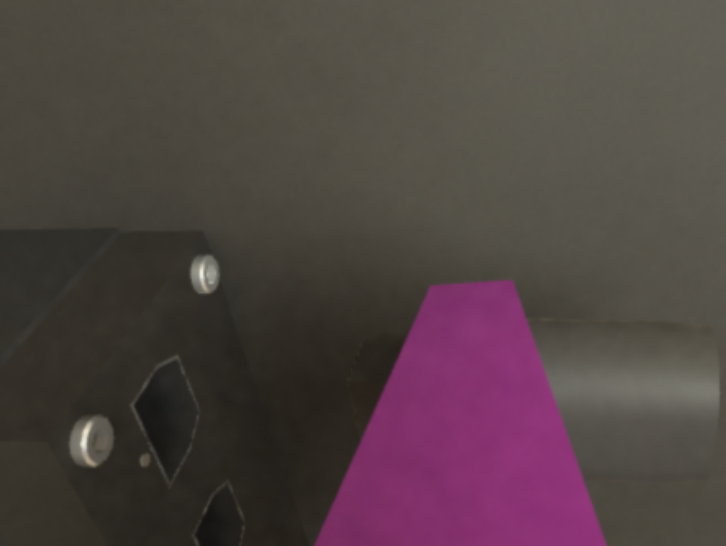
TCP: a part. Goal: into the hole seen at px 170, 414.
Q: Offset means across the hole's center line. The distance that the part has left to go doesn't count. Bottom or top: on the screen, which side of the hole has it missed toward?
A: top
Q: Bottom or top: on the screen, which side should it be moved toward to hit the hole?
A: bottom
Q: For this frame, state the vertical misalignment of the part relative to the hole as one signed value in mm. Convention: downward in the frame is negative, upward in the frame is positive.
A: +3.6 mm
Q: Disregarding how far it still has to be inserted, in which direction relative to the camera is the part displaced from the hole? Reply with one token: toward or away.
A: toward
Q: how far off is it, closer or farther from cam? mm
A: closer, 12.3 mm
